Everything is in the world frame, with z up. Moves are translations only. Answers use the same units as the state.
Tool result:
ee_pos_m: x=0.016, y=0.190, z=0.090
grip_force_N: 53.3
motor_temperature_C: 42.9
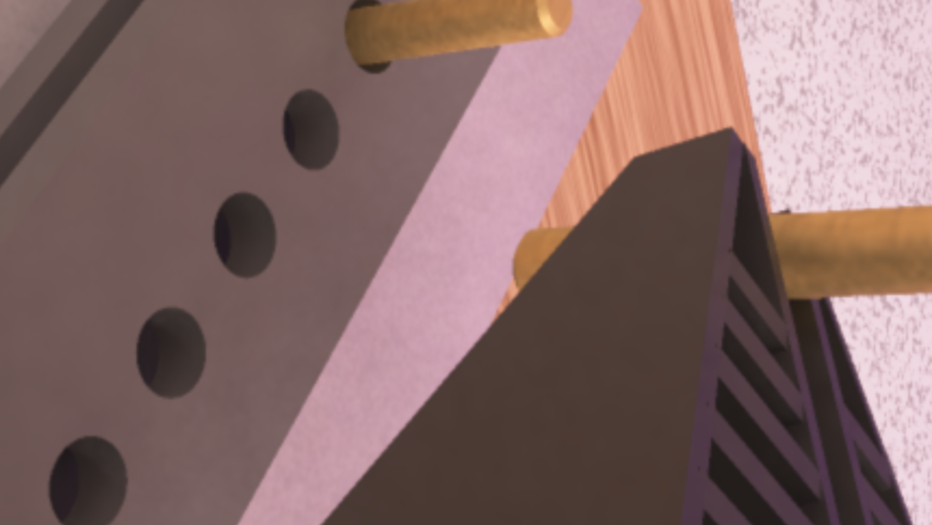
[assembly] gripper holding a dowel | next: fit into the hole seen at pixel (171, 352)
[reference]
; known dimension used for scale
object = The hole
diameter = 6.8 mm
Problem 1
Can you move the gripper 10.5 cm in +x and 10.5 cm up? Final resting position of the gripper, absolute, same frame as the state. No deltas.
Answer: x=0.121, y=0.190, z=0.195

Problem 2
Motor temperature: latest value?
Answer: 42.9 C
